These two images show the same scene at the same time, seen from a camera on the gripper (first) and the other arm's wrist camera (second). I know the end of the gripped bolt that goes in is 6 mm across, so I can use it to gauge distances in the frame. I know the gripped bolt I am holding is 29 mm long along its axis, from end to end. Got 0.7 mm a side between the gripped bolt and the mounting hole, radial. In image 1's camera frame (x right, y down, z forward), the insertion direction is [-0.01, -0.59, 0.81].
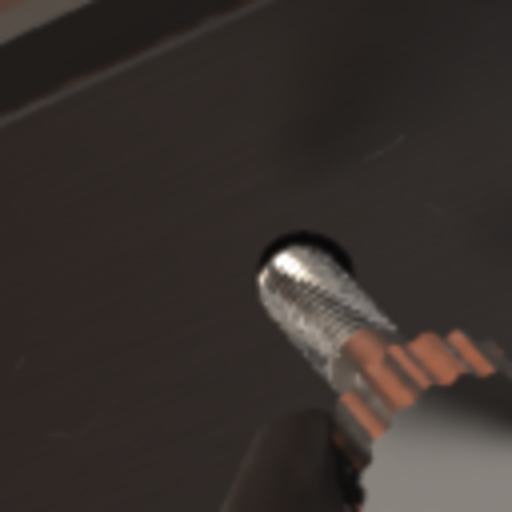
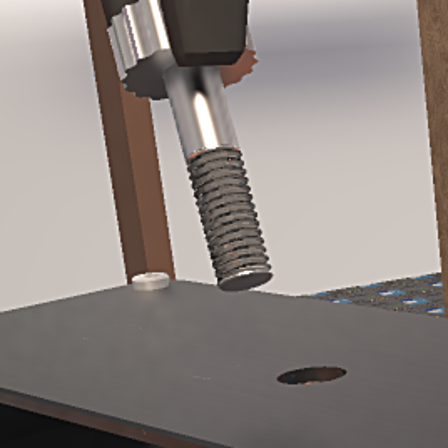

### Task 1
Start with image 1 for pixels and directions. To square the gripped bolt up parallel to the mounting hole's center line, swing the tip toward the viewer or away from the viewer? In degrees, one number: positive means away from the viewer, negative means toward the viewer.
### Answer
-9

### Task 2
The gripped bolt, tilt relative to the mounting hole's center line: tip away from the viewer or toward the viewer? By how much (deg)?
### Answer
9° away

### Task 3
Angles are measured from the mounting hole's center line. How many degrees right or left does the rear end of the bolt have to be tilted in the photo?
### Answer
25° left.

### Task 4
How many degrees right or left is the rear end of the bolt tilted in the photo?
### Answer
25° right.

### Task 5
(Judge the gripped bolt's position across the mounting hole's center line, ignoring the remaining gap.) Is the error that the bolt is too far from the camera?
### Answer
No

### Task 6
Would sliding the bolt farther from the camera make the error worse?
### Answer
No
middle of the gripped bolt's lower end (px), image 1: (296, 281)
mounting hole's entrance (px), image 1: (306, 273)
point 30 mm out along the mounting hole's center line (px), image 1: (268, 496)
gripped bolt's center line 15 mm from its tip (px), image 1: (377, 372)
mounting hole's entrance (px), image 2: (311, 375)
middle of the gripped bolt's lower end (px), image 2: (246, 282)
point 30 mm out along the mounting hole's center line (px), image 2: (276, 87)
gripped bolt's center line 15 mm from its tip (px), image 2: (210, 147)
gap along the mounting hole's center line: 10.7 mm
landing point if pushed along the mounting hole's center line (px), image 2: (259, 382)
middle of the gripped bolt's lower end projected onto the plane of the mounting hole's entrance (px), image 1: (308, 210)

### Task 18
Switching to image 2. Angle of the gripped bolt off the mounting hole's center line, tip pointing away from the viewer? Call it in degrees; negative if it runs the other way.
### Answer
-26

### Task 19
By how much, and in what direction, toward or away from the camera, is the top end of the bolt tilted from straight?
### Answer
26° away from the camera

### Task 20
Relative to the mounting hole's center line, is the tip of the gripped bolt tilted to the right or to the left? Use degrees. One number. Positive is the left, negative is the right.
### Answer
-7

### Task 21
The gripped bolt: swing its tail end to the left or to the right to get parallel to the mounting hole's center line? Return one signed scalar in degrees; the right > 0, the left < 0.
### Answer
7
